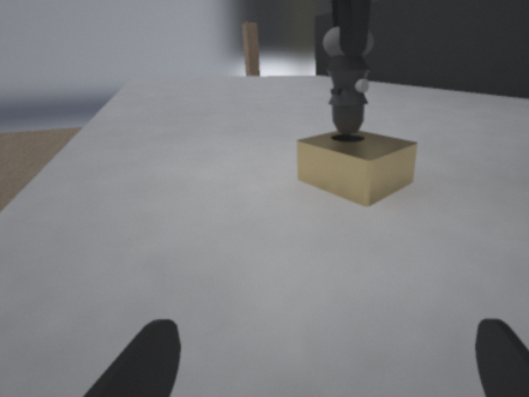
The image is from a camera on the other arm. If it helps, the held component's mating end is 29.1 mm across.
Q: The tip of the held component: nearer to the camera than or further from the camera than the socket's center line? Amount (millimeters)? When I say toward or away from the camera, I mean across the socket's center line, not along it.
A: Hard to tell from this view: probably between 15.0 mm nearer and 4.0 mm further. I'd look again from closer, or from another side.
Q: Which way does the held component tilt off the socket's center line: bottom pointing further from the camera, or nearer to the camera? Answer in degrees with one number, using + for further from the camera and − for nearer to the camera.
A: -3
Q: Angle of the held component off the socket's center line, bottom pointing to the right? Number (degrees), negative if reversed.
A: 2
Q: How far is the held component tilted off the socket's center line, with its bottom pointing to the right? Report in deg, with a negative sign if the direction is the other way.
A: 2
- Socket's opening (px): [347, 137]
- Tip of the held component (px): [348, 131]
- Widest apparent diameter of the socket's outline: 32 px
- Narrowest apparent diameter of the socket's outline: 8 px
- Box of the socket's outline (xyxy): [331, 134, 363, 141]
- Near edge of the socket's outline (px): [347, 141]
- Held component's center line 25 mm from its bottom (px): [348, 104]
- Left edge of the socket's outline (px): [331, 137]
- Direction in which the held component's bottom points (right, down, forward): [0.02, 0.95, 0.30]
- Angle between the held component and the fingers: 3°
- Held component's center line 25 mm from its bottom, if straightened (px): [349, 104]
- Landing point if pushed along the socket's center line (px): [347, 137]
